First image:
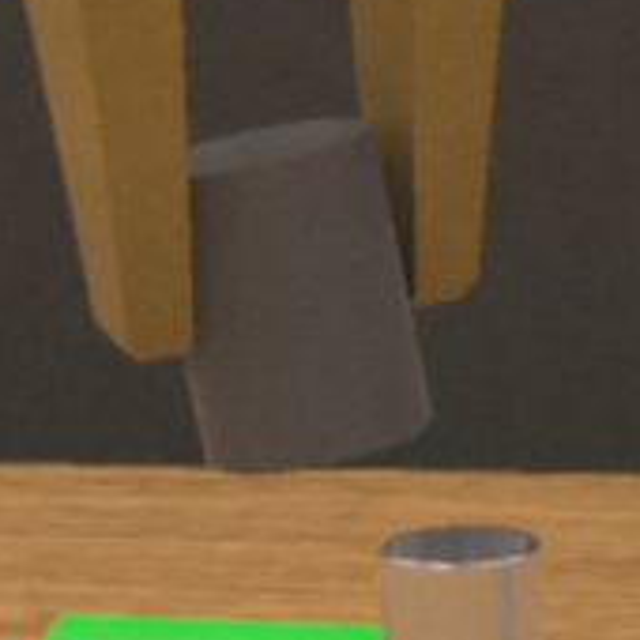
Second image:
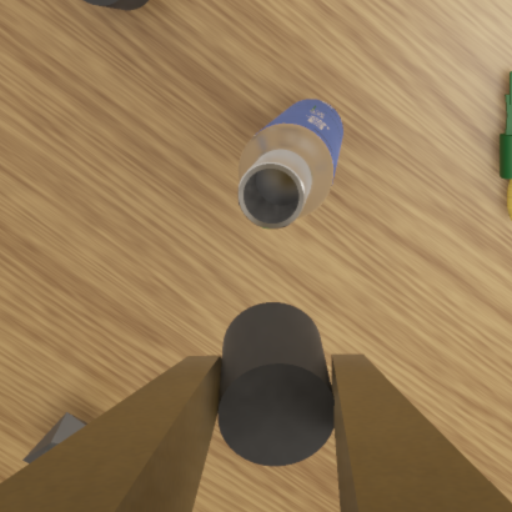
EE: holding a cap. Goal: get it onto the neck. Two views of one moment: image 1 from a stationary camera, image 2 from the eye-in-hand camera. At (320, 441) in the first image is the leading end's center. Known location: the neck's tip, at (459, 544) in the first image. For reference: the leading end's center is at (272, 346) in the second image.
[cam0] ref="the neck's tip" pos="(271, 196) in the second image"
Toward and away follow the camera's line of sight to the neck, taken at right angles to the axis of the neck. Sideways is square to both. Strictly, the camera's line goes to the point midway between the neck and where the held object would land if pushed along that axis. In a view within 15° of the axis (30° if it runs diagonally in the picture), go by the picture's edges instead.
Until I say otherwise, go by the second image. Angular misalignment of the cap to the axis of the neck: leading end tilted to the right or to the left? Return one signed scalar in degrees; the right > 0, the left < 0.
-9
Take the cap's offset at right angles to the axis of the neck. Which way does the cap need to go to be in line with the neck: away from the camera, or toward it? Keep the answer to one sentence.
It needs to go toward the camera.
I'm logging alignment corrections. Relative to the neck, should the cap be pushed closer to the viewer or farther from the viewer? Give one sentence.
It should be pushed closer to the viewer.
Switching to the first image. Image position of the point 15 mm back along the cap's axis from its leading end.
(280, 255)
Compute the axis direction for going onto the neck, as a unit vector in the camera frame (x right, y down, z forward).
[0.04, 0.97, 0.24]
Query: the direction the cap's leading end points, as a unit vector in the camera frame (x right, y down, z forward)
[0.20, 0.95, 0.25]
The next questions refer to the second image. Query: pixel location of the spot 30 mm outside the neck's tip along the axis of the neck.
(243, 241)
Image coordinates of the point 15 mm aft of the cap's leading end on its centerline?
(275, 388)
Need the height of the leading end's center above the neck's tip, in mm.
2.4
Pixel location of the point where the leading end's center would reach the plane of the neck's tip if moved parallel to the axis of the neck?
(273, 341)
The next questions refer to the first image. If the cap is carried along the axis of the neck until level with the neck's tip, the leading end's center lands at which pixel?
(321, 471)
